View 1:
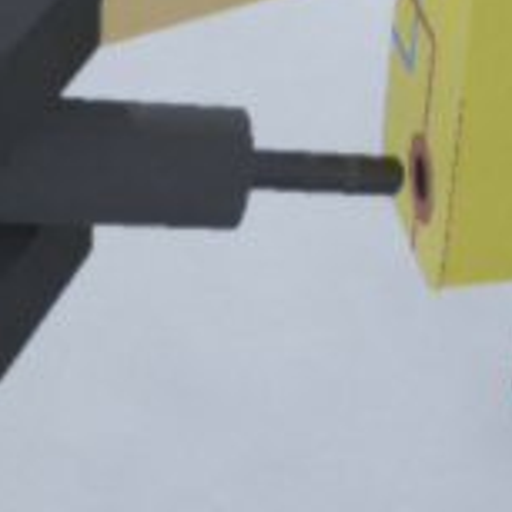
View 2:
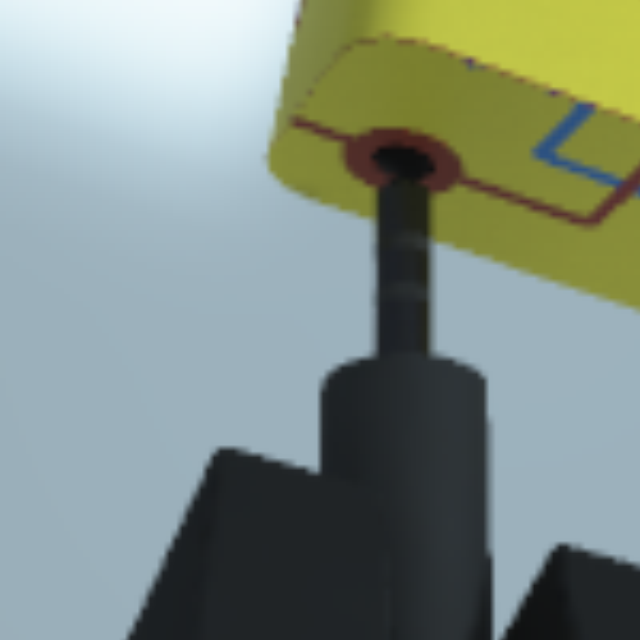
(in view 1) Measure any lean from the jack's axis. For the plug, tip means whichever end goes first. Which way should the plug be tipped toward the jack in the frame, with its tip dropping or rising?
rising
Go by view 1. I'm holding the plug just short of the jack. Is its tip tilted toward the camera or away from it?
Away from the camera.
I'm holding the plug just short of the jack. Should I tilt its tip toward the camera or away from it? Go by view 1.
Toward the camera.
